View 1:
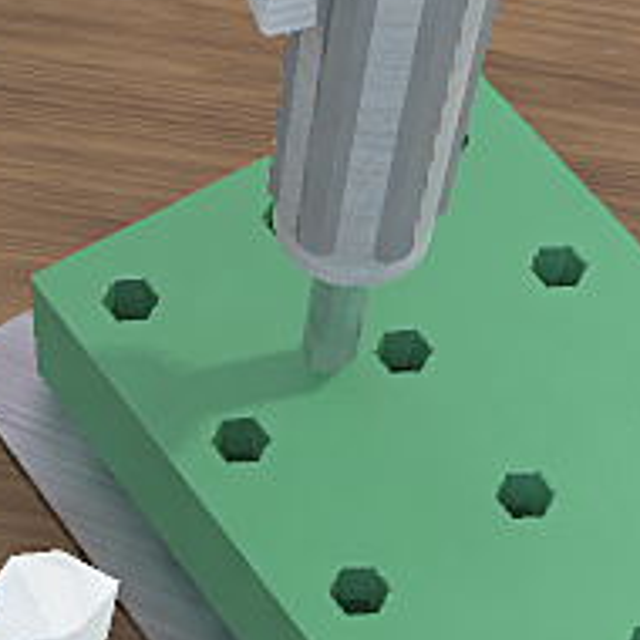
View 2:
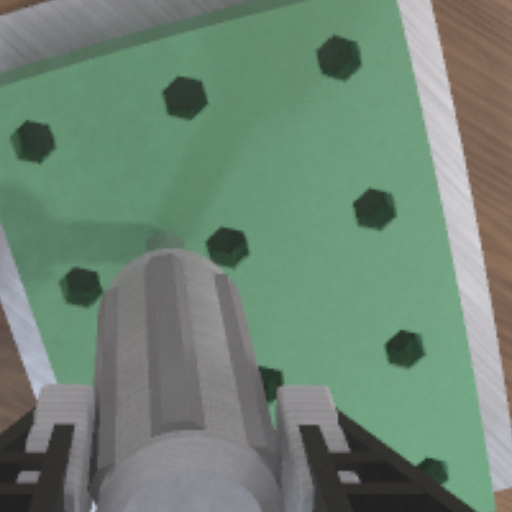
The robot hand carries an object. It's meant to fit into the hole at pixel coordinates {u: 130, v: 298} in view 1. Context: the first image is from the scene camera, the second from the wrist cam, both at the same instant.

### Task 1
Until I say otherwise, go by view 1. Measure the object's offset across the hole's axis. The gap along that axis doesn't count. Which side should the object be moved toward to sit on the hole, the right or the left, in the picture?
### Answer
left
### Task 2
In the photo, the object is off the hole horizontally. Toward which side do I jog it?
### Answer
The left side
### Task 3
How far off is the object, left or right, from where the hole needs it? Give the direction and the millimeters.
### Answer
34.8 mm right
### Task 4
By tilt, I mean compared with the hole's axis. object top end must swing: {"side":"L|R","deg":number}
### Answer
{"side":"L","deg":2}
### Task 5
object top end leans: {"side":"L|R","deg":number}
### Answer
{"side":"R","deg":2}
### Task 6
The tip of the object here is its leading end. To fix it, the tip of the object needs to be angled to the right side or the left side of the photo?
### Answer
It needs to be angled to the right side.
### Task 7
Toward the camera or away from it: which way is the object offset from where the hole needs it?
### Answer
Toward
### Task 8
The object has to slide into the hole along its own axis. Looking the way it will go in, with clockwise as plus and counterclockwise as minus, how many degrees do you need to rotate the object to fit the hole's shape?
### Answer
-16°
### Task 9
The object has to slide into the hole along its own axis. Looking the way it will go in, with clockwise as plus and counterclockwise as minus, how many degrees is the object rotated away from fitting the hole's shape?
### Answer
+16°
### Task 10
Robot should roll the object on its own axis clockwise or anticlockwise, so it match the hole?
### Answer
anticlockwise
